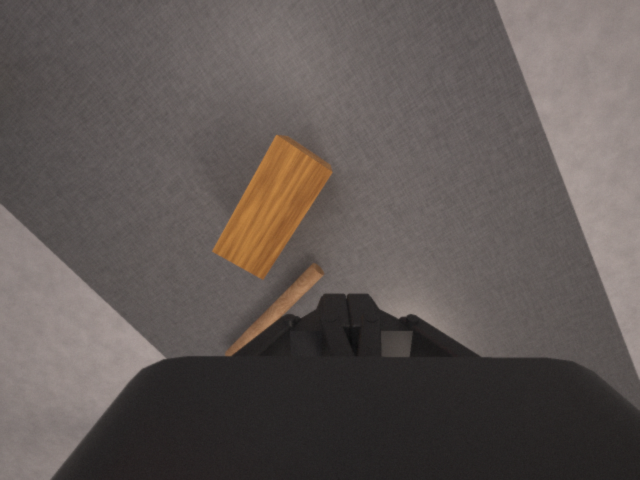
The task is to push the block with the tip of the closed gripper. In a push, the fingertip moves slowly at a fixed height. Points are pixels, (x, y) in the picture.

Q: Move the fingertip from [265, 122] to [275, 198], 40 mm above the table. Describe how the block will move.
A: It slides, and turns clockwise by about 15° (seen from above).
